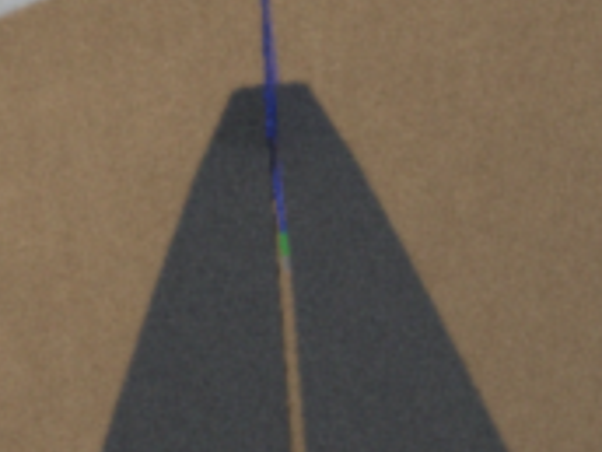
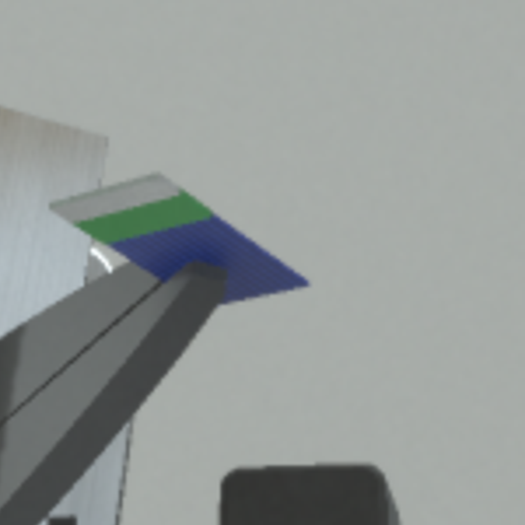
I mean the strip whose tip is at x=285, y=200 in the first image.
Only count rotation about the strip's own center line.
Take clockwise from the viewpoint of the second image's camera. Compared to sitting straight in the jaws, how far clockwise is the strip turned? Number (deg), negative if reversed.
-2.8
